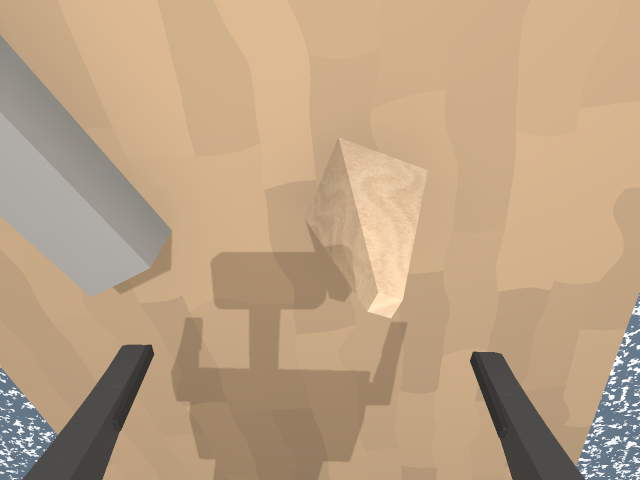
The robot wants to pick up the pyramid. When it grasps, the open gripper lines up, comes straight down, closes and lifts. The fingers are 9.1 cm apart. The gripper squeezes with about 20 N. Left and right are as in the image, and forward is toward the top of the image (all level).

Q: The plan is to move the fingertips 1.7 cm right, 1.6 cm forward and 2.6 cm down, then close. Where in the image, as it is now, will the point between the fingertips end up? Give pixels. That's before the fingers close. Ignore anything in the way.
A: (366, 253)

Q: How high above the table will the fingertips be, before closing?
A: 4.4 cm

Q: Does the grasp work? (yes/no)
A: yes
